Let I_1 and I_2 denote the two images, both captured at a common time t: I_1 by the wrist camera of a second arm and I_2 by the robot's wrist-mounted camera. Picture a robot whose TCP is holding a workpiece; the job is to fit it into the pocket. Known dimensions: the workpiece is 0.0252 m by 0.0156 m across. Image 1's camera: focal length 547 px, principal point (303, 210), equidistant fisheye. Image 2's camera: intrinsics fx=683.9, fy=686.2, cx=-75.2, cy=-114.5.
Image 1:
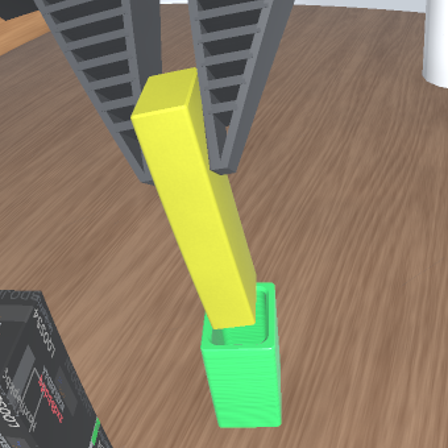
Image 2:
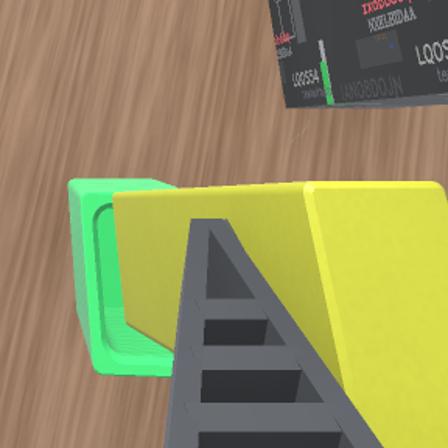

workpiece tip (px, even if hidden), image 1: (235, 301)
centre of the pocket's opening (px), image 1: (239, 314)
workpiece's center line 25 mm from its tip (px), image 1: (217, 251)
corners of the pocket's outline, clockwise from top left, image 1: (216, 289), (265, 287), (265, 341), (210, 343)
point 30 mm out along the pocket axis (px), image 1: (231, 253)
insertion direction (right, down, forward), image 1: [0.02, 0.83, 0.55]
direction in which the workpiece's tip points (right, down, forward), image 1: [0.15, 0.77, 0.62]
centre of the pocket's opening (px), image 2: (147, 281)
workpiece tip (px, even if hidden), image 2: (154, 256)
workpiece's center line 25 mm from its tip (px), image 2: (196, 266)
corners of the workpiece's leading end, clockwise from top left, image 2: (114, 195), (178, 195), (196, 322), (127, 322)
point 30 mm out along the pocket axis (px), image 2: (175, 313)
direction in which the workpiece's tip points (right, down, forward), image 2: [0.00, 0.42, 0.91]
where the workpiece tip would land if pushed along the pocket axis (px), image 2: (143, 247)
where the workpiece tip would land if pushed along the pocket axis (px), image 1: (238, 326)

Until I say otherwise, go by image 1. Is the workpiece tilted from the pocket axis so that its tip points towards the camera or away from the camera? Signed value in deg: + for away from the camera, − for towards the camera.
4

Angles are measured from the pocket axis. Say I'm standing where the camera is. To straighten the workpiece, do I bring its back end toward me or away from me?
Away

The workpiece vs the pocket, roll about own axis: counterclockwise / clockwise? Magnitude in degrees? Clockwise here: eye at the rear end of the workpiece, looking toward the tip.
0°

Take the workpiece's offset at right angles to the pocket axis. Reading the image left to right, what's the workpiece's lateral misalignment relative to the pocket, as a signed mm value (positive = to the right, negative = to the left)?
-1 mm

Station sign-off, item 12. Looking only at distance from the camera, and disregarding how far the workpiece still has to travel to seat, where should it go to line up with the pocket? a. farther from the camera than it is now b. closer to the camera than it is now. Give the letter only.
a

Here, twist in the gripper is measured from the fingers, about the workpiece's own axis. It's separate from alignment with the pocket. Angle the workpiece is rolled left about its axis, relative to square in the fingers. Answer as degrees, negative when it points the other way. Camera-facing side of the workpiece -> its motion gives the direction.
0

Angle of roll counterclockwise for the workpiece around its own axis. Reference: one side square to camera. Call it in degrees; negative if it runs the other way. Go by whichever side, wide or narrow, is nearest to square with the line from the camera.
-17
